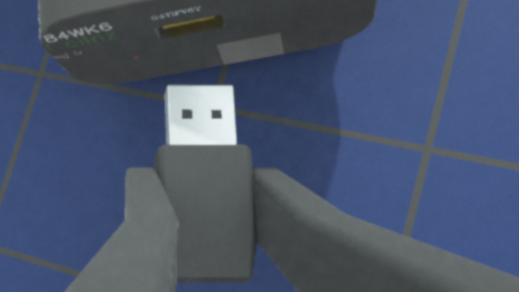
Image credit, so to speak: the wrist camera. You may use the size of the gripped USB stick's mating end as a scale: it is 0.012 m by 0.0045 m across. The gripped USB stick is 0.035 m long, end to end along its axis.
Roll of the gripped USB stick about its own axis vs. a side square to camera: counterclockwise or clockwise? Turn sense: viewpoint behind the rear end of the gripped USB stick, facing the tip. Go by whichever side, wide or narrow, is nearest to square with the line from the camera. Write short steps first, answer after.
Across its tip, its midline runs from [165, 89] to [230, 89]
Square to the camera, that would run from [165, 91] to [231, 87]
So it's rolled about 11° clockwise
Final answer: clockwise
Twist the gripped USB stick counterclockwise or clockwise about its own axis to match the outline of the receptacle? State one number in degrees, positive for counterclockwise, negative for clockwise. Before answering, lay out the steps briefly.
Across its tip, its midline runs from [165, 89] to [230, 89]
Matched to the receptacle, that would run from [166, 93] to [231, 85]
So it's rolled about 20° clockwise
Final answer: +20
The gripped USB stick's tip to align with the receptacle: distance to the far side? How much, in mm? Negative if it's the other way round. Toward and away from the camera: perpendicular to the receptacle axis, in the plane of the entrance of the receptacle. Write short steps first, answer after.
Tip at [198, 89], receptacle at [189, 27]
Gap along the axis ≈ 11.5 mm
Pushed straight in, it lands at [192, 33]
Its miss has a component of 6.0 px to the far side
Scale that way ≈ 2.35 px/mm
Offset = 6.0 / 2.35 = 2.6 mm
Final answer: -2.6
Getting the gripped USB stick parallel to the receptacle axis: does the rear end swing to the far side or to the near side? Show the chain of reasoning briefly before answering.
Tip at [198, 89]
30 mm back along its center line: [206, 250]
If it were straight, that would be at [215, 250]
The difference has a component of 0.7 px to the near side
At about 0.85 px/mm, that's 0.7 / 0.85 = 0.8 mm
Its rear end leans asin(0.8 / 30) = 2° that way, so its tip points to the far side
Final answer: far side
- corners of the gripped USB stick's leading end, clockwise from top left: [167, 84], [233, 84], [228, 94], [164, 94]
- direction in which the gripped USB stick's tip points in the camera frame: [0.00, -0.96, 0.28]
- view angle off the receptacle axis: 64 deg
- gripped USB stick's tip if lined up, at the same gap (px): [195, 84]
